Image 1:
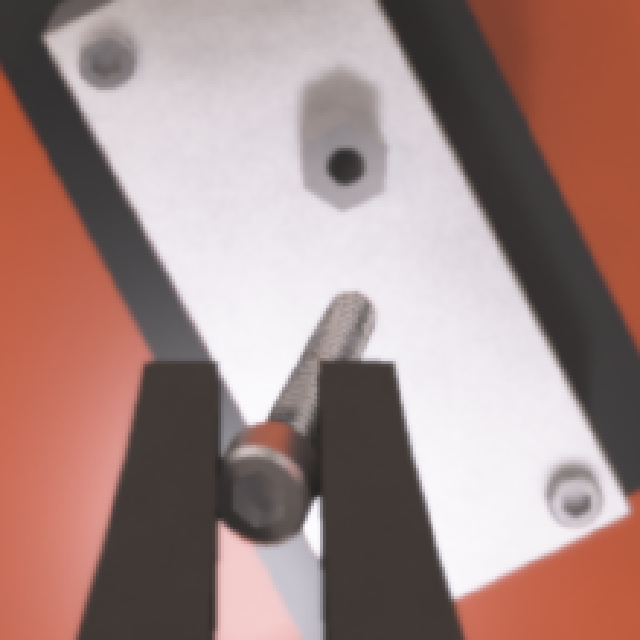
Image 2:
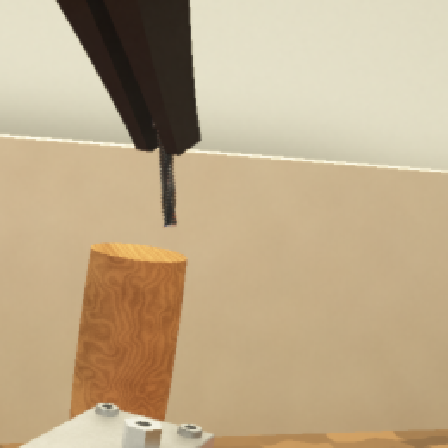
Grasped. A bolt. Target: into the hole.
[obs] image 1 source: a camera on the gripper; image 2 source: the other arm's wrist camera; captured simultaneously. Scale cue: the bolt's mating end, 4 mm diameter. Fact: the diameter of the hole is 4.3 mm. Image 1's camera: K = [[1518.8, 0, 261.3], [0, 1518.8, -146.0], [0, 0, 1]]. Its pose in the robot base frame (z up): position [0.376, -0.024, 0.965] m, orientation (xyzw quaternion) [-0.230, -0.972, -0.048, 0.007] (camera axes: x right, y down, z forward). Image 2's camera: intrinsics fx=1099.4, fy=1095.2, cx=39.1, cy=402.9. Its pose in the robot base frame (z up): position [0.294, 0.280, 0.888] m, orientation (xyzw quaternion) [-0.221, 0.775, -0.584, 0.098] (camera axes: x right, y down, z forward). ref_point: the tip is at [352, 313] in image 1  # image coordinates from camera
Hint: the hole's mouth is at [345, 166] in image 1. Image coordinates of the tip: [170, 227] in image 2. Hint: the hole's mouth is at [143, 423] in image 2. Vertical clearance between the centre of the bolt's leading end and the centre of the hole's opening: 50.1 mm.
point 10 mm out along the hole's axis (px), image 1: [354, 195]
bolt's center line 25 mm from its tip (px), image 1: [272, 470]
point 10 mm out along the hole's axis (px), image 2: [148, 386]
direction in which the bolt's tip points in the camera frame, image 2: [0.07, 0.99, 0.07]
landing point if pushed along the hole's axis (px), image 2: [143, 417]
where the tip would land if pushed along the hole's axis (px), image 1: [309, 136]
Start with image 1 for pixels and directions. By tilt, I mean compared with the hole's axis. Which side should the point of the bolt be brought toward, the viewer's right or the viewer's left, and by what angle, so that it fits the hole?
The viewer's left, 16.2°
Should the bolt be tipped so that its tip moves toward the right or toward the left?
Its tip should move toward the left.
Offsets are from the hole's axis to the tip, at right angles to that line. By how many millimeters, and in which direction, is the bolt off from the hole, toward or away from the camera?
4.5 mm toward the camera
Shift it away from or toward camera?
Away
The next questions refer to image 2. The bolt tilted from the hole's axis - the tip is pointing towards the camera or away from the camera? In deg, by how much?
towards, 12.0°
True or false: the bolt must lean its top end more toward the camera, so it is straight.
True
